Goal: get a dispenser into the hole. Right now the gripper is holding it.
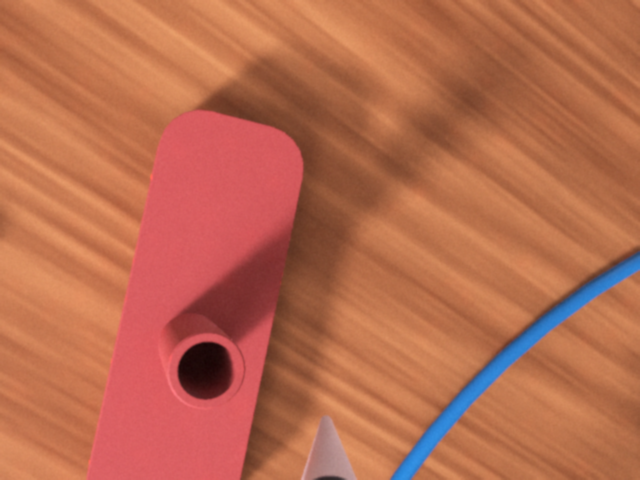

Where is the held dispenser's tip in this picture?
[326, 420]
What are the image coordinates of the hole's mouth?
[206, 370]
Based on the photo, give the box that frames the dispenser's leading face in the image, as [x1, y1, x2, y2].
[320, 415, 331, 426]
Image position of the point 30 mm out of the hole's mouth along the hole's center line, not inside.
[226, 401]
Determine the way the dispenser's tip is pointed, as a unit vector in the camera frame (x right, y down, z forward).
[0.00, -0.14, 0.99]
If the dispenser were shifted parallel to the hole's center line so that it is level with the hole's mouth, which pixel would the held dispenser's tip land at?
[321, 416]
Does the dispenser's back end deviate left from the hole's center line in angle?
yes
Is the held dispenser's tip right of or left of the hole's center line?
right
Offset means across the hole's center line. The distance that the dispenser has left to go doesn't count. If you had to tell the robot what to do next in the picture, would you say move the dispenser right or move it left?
I'd say move it left.
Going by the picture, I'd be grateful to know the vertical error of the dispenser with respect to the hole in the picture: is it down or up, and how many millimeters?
Down, 10.9 mm
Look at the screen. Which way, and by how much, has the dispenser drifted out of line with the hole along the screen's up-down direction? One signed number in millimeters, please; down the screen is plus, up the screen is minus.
+10.9 mm
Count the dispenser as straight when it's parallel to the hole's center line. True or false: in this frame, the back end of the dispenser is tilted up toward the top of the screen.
False
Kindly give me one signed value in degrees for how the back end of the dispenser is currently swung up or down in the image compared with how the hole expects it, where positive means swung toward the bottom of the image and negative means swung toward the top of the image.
+8°
